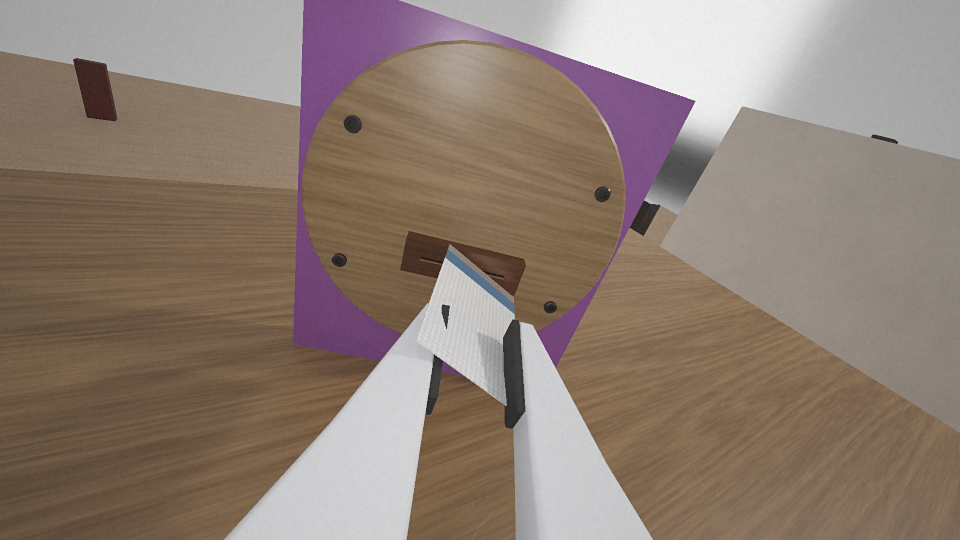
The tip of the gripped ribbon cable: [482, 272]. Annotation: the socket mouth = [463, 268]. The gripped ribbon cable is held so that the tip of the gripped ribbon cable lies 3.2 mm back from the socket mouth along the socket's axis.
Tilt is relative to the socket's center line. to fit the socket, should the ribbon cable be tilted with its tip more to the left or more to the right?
left

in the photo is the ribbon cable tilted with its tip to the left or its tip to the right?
right

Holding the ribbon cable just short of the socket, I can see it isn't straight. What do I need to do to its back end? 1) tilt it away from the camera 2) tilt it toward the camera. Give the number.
1

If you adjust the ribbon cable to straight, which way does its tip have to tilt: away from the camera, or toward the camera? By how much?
Toward the camera, 4 degrees

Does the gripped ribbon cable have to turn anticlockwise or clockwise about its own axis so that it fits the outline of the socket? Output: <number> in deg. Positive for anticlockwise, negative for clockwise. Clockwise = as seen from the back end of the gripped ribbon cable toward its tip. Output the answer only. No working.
26

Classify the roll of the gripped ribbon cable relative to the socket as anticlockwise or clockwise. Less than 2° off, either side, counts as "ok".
clockwise

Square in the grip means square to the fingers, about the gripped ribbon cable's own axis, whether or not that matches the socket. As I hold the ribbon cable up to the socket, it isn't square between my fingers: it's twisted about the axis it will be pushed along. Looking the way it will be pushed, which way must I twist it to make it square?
Counterclockwise
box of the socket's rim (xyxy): [421, 257, 503, 278]
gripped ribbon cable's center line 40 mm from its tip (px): [472, 352]
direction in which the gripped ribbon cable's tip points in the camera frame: [0.06, -0.45, 0.89]
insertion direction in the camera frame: [-0.02, -0.50, 0.86]
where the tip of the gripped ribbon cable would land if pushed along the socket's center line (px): [482, 267]
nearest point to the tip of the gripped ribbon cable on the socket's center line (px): [462, 272]
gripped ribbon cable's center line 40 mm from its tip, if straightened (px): [486, 360]
